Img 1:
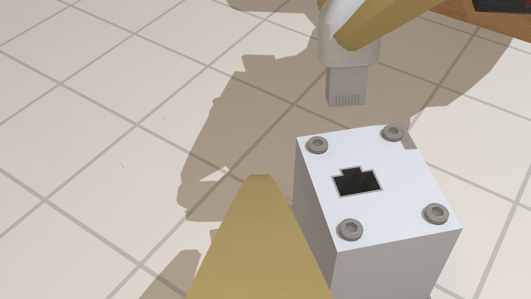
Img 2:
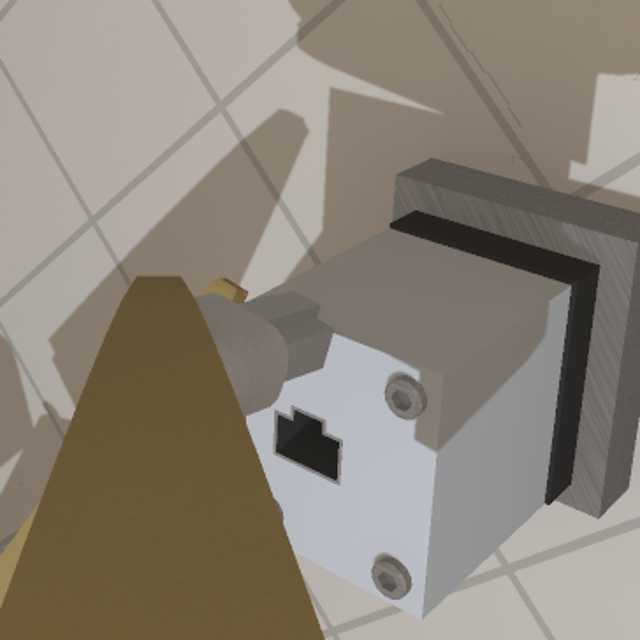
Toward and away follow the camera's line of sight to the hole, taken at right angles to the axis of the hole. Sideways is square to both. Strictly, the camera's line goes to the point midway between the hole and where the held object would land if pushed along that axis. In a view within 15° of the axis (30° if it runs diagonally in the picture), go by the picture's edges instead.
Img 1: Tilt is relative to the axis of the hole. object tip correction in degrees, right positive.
-4
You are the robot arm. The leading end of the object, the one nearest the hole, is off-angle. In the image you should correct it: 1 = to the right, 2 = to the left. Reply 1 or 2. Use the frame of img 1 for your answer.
2
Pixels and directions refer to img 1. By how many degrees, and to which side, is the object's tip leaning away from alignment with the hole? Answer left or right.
4 degrees, right
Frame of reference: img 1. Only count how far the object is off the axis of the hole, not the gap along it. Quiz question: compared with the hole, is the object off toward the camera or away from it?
Away from it
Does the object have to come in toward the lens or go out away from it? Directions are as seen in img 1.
in
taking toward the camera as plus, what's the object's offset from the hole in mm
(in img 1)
-25.3 mm
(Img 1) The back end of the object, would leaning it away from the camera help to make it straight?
No
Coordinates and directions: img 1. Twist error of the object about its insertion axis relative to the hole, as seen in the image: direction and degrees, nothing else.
clockwise 8°
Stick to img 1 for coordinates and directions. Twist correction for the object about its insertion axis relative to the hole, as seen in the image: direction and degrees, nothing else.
counterclockwise 8°
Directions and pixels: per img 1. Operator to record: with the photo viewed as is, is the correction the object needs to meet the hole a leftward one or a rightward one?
Rightward
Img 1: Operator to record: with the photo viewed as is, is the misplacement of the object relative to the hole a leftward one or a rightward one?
Leftward
